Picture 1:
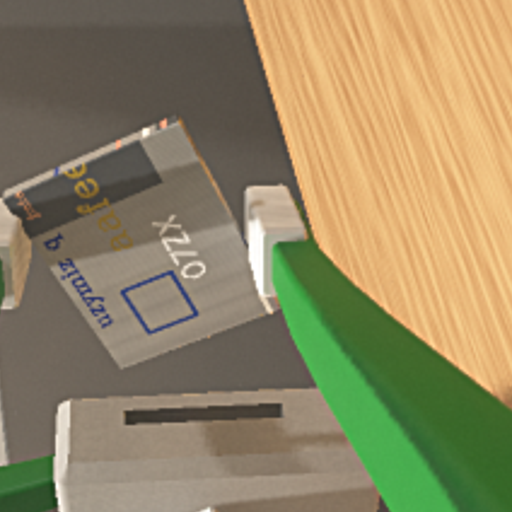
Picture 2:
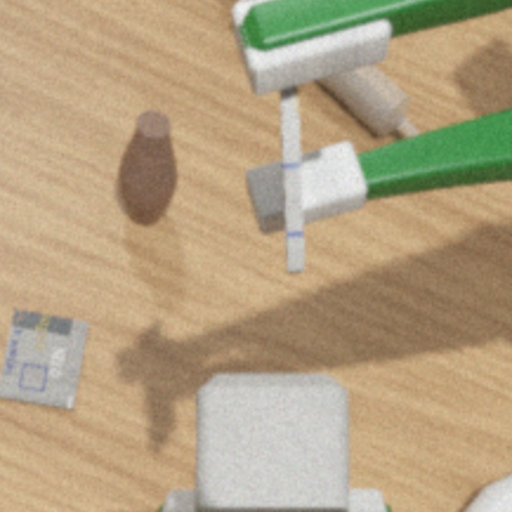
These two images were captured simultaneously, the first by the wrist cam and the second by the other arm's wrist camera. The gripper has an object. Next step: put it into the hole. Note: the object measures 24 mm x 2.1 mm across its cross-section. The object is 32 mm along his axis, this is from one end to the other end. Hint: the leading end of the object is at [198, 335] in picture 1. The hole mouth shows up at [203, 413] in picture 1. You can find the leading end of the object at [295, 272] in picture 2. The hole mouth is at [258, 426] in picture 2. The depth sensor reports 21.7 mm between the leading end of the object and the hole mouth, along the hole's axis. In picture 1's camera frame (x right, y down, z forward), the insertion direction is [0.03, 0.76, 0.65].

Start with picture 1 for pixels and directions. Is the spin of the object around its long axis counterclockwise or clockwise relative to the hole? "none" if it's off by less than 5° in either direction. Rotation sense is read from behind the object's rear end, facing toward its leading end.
none
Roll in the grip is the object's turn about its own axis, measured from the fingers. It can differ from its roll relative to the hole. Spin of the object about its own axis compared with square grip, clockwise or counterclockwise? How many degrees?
clockwise, 0.6°
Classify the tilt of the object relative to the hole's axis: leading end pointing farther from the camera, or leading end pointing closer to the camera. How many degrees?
closer, 1.2°
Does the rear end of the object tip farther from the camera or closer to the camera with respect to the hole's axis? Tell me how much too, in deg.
farther, 1.2°
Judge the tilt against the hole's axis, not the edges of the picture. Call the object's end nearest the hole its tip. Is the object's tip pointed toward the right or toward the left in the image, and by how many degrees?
Toward the right, 24.2°
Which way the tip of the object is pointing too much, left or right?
It points too much to the right.
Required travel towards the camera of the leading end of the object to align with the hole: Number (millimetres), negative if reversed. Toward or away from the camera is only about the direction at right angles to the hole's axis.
-5
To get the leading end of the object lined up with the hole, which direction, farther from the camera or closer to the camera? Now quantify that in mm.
farther, 5 mm
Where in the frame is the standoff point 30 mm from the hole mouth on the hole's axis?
[202, 266]
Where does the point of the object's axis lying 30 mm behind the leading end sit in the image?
[96, 170]
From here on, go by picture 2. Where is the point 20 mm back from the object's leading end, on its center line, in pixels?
[288, 116]
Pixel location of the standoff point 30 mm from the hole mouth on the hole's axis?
[259, 220]
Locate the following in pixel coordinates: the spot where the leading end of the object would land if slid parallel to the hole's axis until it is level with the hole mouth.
[295, 424]
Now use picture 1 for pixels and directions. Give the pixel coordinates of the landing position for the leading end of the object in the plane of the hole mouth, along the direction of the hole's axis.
[199, 438]
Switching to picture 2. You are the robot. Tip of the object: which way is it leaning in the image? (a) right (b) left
a
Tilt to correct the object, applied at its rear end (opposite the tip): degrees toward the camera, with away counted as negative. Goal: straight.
-24.1°
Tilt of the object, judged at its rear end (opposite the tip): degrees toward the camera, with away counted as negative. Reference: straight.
24.1°
